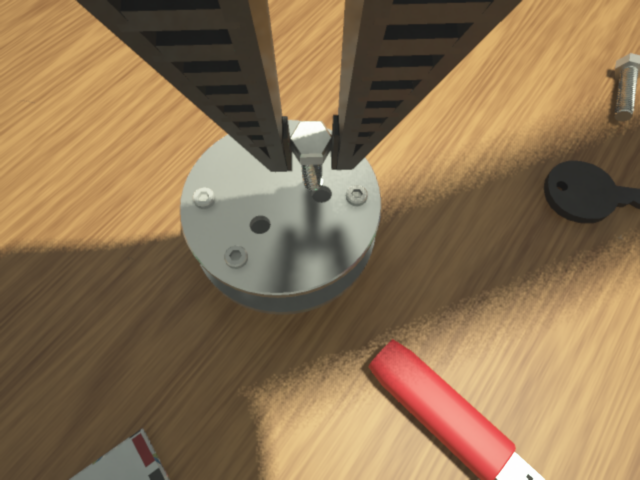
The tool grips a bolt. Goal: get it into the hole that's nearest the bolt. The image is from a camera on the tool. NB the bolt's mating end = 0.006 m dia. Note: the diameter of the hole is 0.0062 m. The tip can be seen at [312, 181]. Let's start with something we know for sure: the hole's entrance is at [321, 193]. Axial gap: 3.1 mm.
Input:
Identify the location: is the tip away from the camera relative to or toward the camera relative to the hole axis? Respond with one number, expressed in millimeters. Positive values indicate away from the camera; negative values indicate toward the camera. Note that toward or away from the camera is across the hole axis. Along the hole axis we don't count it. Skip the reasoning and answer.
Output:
2.3
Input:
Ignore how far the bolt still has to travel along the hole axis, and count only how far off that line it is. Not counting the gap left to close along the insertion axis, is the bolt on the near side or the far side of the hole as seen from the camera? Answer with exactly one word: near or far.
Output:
far
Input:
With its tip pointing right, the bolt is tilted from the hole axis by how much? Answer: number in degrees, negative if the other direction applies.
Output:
0
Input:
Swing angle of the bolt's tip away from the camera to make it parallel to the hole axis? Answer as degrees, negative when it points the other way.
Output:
-12
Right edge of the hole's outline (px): [332, 193]
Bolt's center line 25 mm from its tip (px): [311, 145]
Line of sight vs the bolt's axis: 21°
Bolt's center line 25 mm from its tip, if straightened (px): [310, 127]
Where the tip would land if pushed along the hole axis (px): [312, 187]
